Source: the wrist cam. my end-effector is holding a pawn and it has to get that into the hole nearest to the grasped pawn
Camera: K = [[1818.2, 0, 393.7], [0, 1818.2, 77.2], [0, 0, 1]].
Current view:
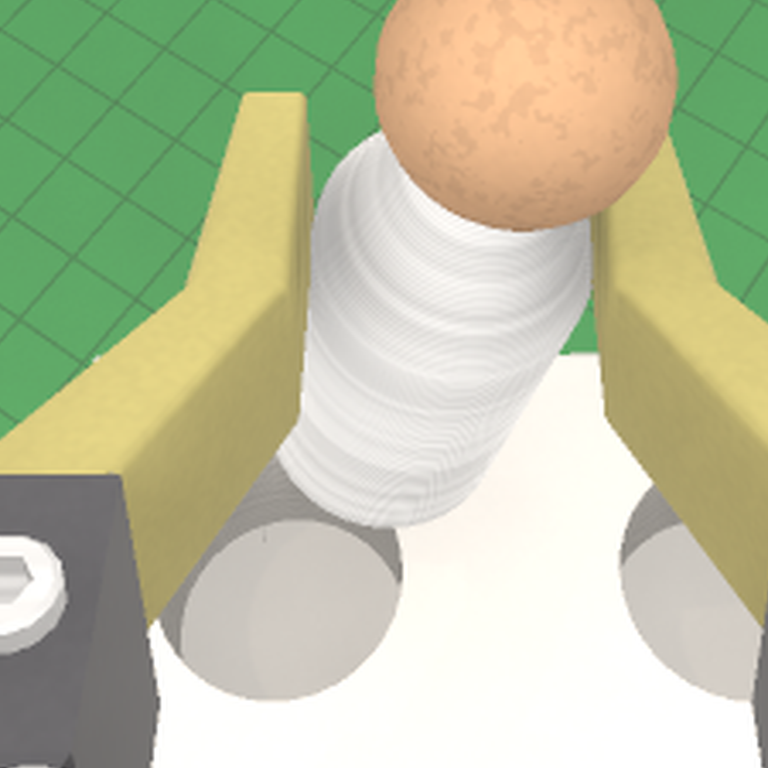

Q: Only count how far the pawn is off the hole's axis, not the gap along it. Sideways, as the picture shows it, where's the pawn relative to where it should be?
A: Too far right
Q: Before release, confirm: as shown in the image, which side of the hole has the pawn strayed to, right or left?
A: Right
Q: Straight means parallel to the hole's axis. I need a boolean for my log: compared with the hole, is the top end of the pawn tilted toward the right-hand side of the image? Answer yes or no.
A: yes
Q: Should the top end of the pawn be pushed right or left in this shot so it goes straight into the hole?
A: Left.
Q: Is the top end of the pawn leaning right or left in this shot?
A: Right.
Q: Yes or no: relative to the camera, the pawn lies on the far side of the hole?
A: Yes
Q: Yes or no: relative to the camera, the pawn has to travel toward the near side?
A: Yes
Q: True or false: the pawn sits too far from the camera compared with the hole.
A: True
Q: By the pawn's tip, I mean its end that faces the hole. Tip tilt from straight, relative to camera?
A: 2.5° away from the camera.
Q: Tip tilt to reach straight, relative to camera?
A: 2.5° toward the camera.
